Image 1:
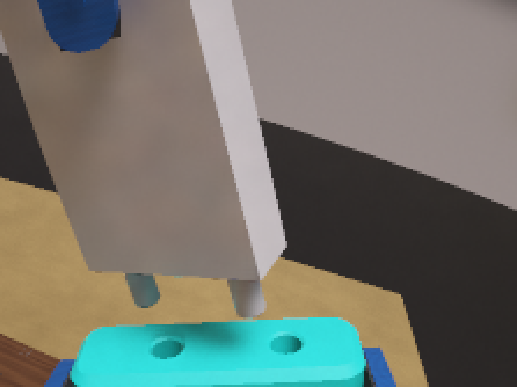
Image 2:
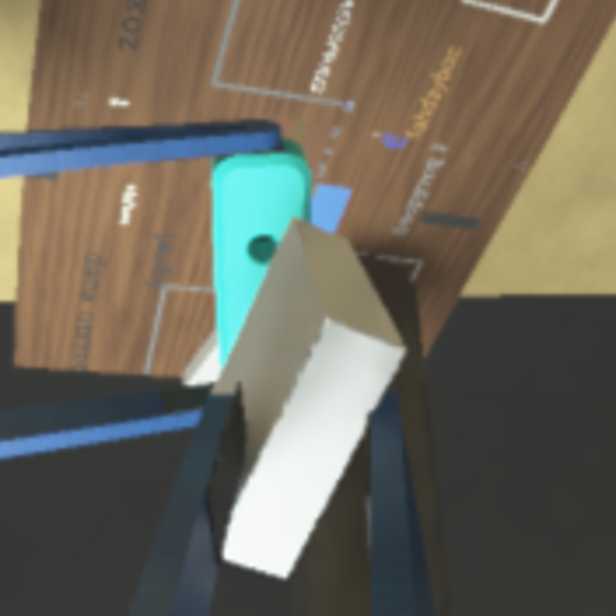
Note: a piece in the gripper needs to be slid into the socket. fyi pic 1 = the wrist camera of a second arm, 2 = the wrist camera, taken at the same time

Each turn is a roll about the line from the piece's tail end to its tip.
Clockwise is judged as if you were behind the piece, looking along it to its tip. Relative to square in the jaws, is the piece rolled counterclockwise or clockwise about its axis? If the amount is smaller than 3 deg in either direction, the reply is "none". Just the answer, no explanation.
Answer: clockwise

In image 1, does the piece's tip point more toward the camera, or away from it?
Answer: away

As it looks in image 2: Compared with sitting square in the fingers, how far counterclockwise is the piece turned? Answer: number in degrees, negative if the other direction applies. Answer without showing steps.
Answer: -28.4

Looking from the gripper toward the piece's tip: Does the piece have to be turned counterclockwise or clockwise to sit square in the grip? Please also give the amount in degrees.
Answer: 28.4 deg counterclockwise

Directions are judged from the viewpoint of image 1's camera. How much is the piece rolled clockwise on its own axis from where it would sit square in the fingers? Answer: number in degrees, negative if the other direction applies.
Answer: 28.4
